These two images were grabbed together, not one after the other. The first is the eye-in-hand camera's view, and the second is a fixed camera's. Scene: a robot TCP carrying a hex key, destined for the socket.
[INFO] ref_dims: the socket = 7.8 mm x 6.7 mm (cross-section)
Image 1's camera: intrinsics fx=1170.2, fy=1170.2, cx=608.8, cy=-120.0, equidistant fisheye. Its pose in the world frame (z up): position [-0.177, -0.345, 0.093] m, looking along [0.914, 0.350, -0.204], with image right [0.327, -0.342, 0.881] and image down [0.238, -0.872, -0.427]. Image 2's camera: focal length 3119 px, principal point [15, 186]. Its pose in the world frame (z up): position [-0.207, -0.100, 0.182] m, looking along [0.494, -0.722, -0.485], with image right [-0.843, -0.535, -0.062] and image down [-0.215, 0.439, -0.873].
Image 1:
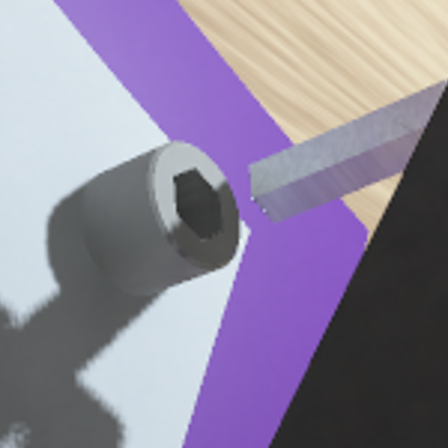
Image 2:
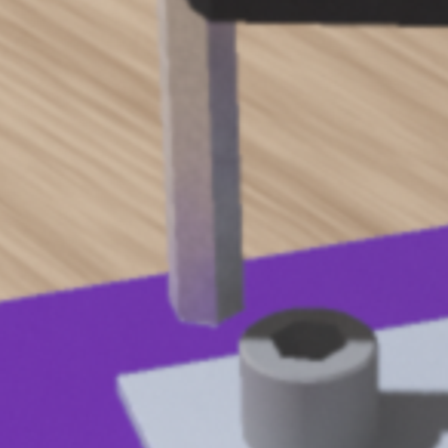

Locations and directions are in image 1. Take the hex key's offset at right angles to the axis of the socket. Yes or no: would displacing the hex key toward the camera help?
Yes

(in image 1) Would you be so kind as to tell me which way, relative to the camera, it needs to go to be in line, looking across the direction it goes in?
Toward the camera

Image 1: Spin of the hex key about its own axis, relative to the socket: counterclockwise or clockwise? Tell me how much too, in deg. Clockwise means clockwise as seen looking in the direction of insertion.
1.2° clockwise

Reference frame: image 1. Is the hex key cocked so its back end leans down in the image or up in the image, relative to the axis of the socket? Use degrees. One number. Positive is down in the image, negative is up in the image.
0.0

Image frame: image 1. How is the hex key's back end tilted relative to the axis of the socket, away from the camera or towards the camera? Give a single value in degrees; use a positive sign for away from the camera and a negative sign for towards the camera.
0.0

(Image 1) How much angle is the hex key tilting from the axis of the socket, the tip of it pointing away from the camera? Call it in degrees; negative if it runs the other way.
0.0
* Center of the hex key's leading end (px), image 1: [267, 191]
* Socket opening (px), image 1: [198, 203]
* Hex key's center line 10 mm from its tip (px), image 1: [344, 159]
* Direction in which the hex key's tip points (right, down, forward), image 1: [-0.88, 0.43, 0.20]
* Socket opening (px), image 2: [308, 341]
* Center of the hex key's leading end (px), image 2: [207, 308]
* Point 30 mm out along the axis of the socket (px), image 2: [303, 57]
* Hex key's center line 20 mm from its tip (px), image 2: [200, 124]
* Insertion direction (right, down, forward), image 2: [0.06, 0.87, 0.48]
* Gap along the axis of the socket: 1.3 mm
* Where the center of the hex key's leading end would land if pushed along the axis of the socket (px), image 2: [207, 319]
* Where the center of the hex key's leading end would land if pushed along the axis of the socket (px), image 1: [258, 195]

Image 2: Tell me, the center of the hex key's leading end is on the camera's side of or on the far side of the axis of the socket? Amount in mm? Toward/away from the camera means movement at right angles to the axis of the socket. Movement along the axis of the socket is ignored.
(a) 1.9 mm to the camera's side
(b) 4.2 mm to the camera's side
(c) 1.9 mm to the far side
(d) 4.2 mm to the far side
d
